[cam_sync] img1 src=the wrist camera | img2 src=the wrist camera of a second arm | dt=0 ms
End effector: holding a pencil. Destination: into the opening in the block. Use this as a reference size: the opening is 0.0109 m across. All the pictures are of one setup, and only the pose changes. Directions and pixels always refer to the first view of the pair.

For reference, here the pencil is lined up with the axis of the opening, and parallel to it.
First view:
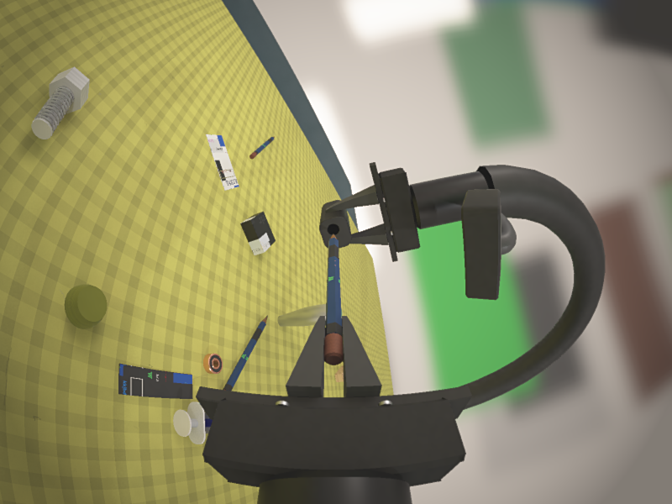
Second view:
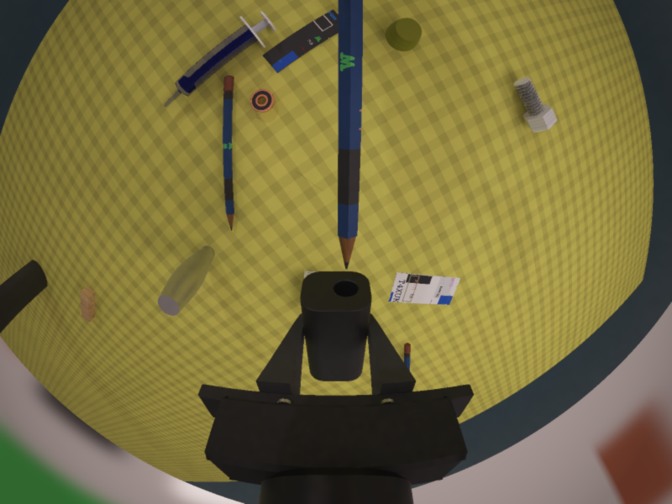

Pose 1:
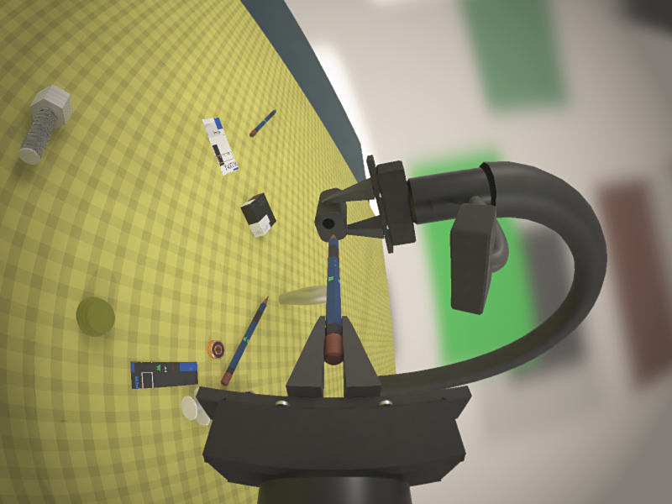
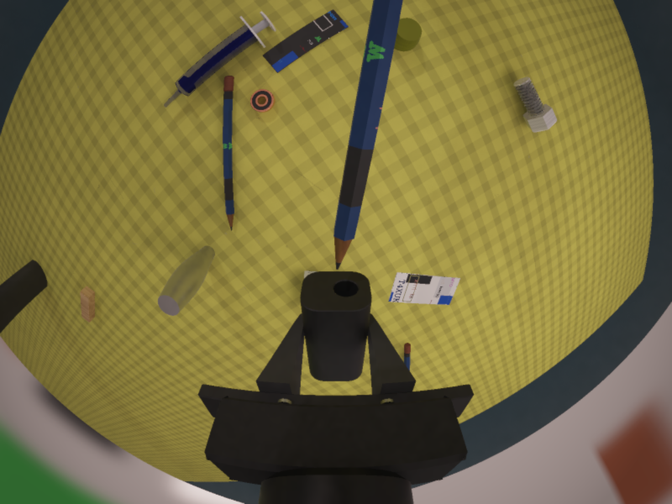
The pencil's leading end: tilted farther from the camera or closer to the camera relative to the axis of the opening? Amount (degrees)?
Farther, 9°
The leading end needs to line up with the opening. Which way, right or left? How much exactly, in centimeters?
Left, 0.51 cm
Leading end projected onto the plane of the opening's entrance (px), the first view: (333, 226)
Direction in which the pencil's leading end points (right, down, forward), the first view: [-0.01, -0.44, 0.90]
